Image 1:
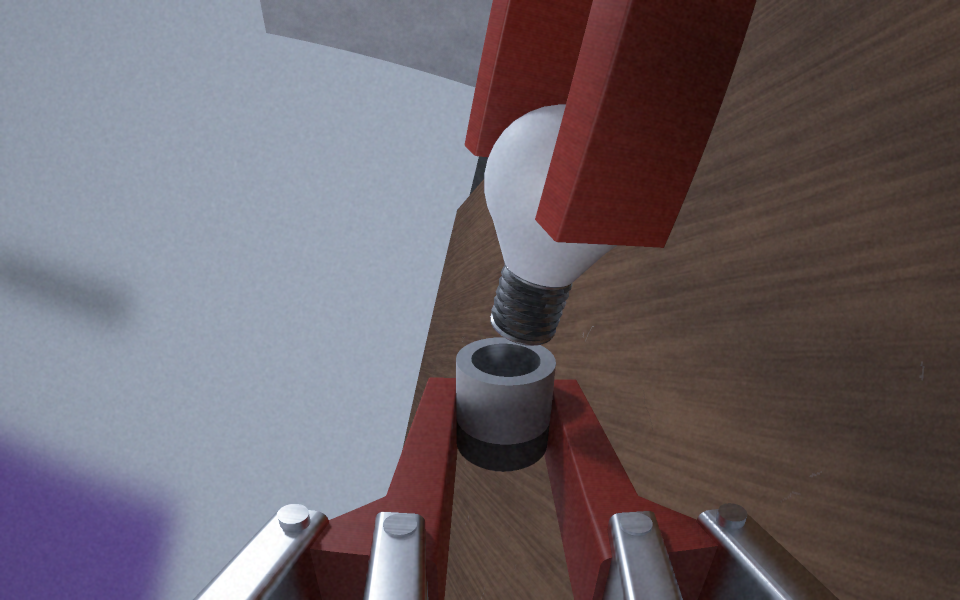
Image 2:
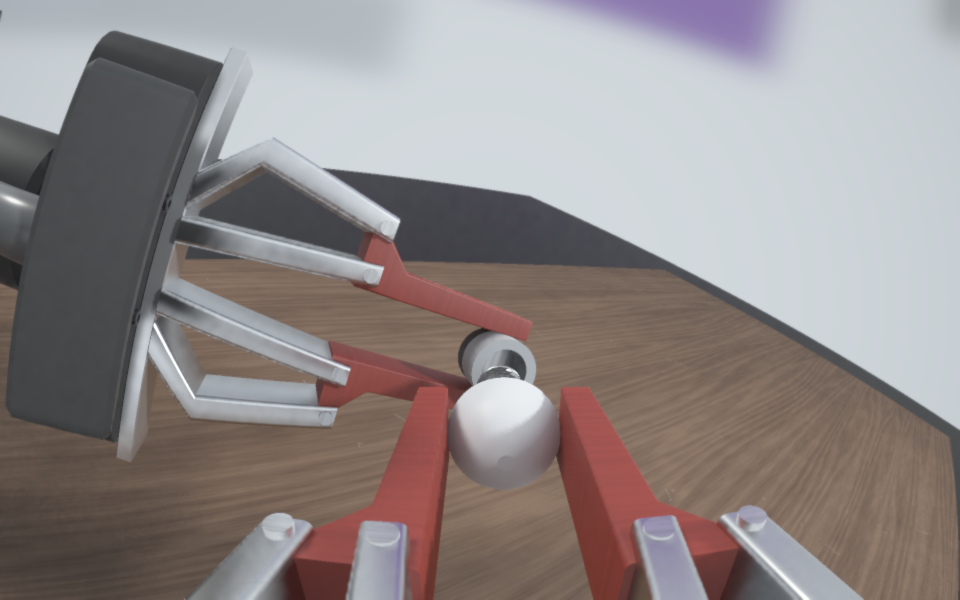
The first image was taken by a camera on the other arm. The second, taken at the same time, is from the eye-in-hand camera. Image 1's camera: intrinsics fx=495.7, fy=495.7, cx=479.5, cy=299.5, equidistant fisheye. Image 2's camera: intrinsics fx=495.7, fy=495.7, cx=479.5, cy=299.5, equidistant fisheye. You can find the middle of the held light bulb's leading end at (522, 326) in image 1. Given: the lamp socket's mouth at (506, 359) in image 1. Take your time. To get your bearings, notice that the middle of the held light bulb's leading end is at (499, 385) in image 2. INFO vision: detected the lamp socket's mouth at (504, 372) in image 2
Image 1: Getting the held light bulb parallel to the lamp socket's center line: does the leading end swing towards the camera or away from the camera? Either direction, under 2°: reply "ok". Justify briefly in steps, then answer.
If it were straight, the held light bulb would be seen about 65° from end-on
It's seen about 56° from end-on
Its tail end leans 65 - 56 = 9° towards the camera, so its leading end points away from the camera
So: towards
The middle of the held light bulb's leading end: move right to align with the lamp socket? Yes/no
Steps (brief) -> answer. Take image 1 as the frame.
Leading end at (522, 326), lamp socket at (506, 359)
Gap along the axis ≈ 9.7 mm
Pushed straight in, it lands at (519, 367)
Its miss has a component of 14.1 px right
Scale that way ≈ 4.66 px/mm
Offset = 14.1 / 4.66 = 3.0 mm
So: no
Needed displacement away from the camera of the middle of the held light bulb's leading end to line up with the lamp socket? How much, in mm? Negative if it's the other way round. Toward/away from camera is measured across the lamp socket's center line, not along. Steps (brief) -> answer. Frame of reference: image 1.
Image 1: leading end at (522, 326), lamp socket at (506, 359)
Image 2: leading end at (499, 385), lamp socket at (504, 372)
Let g be the gap along the axis, d the offset away from image 1's camera, and s the offset to the right in image 1
s ≈ 3.0 mm
In image 1 it looks 6.9 mm out along the axis: 0.88 g + 0.48 d - 0.01 s = 6.9
In image 2 it looks 1.6 mm out along the axis: 0.38 g + 0.87 d + 0.3 s = 1.6
Solving: g = 9.8 mm, d = -3.5 mm
So: 3.5
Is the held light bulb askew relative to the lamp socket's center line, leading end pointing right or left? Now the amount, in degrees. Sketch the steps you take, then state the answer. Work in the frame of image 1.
Leading end at (522, 326)
20 mm back along its center line: (548, 238)
If it were straight, that would be at (527, 229)
The difference has a component of 21.2 px right
At about 5.36 px/mm, that's 21.2 / 5.36 = 4.0 mm
Its tail end leans asin(4.0 / 20) = 12° that way, so its leading end points left
So: left, 12°
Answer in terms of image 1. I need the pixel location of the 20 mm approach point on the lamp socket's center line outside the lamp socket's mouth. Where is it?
(509, 271)
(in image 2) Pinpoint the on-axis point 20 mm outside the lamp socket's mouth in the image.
(524, 389)
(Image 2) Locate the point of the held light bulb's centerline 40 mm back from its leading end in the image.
(505, 452)
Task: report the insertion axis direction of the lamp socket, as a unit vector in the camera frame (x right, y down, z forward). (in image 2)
[-0.24, -0.12, 0.96]
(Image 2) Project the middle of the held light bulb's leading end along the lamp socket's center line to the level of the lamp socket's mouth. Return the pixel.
(491, 377)
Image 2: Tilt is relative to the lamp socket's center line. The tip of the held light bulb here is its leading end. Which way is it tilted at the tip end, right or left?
right
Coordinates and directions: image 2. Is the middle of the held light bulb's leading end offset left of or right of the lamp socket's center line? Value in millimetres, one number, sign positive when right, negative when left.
-4.4
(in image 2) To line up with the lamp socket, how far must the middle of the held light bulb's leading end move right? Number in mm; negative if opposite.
4.4
